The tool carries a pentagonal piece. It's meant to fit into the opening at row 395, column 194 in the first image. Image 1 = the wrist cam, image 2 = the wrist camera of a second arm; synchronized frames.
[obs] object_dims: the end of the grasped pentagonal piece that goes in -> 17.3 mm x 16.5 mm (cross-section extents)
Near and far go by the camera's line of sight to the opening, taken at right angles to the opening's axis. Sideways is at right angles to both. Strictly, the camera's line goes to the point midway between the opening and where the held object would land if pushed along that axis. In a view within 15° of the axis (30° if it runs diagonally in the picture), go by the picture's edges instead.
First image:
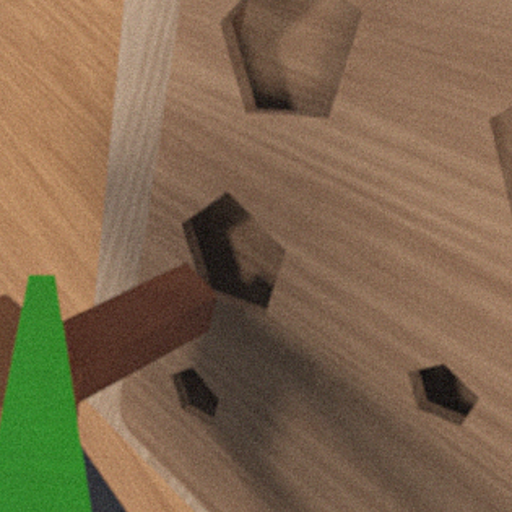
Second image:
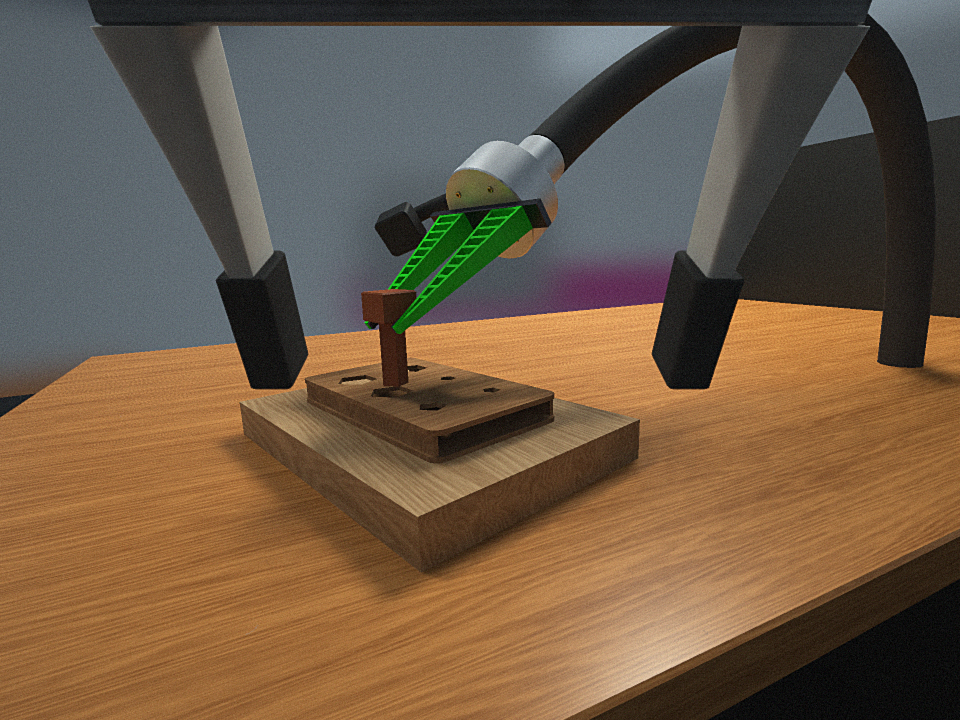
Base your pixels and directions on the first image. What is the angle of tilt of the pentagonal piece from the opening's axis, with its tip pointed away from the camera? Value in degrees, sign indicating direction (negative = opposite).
0

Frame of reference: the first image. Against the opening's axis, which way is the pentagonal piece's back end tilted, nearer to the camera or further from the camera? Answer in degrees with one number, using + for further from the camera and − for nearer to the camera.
0

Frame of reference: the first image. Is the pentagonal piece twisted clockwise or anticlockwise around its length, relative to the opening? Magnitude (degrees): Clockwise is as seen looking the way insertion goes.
1° anticlockwise

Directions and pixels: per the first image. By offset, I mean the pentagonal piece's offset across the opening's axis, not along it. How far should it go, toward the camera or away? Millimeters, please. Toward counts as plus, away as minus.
-31 mm

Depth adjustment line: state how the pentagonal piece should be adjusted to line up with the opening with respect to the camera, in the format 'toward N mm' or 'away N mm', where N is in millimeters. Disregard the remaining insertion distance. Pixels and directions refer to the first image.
away 31 mm

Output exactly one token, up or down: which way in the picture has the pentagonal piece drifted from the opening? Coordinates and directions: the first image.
up

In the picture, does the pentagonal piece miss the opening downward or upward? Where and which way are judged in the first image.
It misses upward in the picture.
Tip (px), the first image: (189, 297)
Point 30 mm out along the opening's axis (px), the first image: (111, 446)
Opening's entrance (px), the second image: (432, 406)
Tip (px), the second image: (394, 383)
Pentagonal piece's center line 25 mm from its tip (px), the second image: (392, 347)
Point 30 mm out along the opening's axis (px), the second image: (429, 359)
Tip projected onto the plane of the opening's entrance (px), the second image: (395, 395)
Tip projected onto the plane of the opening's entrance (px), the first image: (213, 284)
